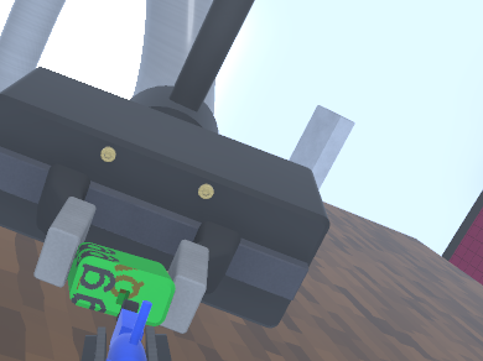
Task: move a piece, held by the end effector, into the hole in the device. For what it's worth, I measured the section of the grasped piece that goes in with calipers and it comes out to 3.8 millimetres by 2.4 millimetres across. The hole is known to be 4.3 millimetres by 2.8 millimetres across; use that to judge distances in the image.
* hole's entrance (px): [122, 297]
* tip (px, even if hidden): [125, 306]
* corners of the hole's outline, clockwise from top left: [120, 288], [130, 291], [125, 306], [115, 303]
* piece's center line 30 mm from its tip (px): [126, 353]
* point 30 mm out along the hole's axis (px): [138, 340]
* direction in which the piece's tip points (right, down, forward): [0.01, -0.24, 0.97]
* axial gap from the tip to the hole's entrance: 7.1 mm
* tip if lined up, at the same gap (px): [126, 306]
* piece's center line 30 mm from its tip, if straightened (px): [142, 353]
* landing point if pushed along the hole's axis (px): [122, 298]
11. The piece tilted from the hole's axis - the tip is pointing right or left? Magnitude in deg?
right, 6 deg
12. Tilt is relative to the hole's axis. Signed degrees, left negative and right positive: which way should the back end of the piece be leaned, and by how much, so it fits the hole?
+6°
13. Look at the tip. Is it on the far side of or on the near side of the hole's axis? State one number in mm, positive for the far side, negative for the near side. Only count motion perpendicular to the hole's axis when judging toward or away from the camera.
0.1
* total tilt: 6 deg
